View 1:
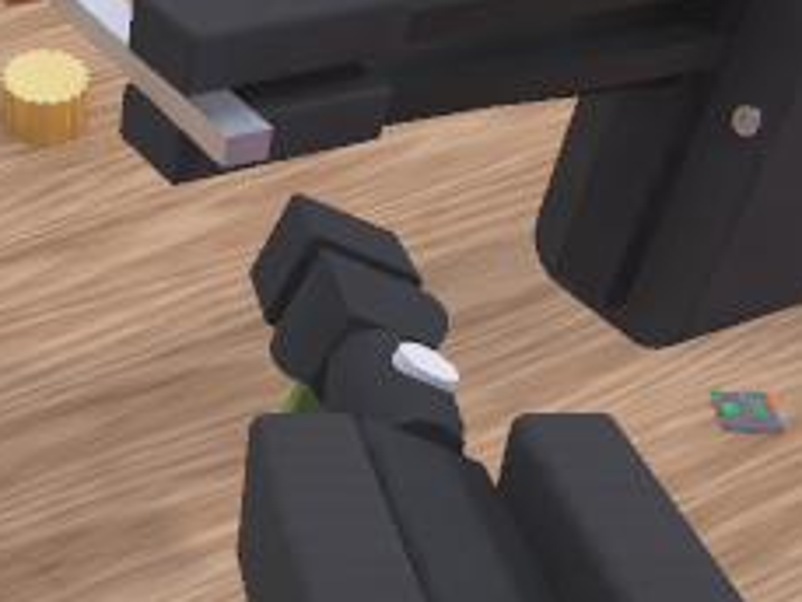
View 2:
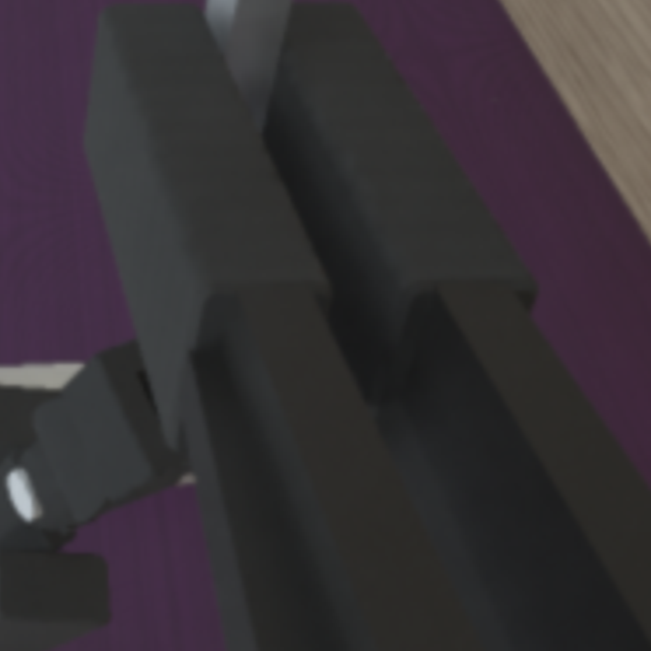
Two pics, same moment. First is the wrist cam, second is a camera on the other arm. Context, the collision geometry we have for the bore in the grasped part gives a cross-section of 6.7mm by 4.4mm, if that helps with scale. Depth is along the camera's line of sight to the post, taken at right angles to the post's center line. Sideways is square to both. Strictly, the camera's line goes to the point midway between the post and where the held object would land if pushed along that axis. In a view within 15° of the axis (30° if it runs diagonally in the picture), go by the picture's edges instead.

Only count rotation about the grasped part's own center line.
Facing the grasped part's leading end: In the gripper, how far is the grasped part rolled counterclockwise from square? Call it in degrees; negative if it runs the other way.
23
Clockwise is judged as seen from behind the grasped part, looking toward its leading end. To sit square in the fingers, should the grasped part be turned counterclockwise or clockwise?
counterclockwise
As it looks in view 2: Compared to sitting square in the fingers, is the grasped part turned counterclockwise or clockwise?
counterclockwise
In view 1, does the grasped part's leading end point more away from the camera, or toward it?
away
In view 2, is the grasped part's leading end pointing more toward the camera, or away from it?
toward
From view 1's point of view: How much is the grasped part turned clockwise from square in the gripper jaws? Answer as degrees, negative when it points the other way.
23
